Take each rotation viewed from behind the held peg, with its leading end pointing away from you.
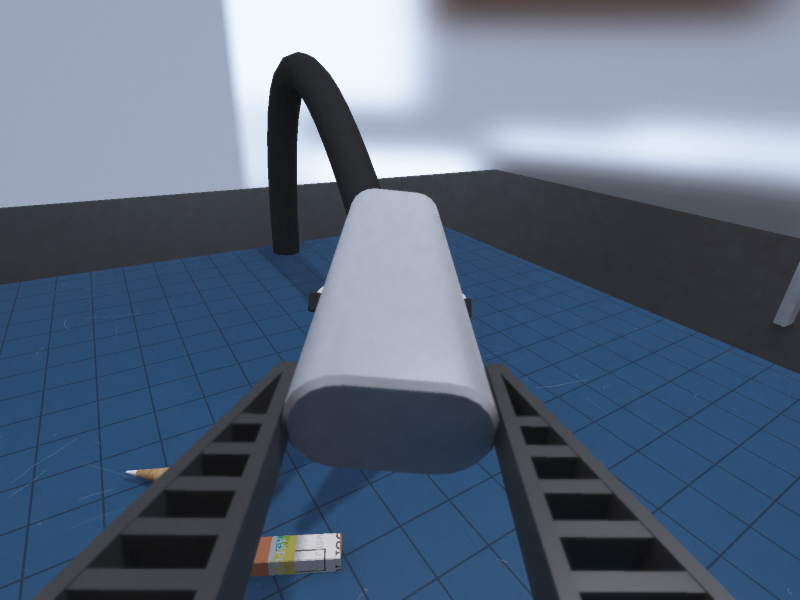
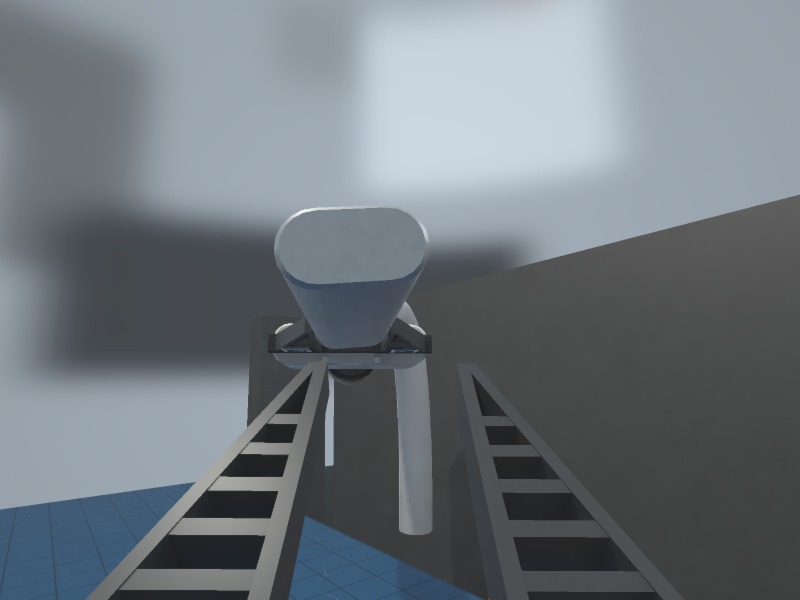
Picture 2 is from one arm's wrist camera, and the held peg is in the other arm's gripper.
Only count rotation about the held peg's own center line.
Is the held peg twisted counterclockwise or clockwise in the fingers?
Clockwise
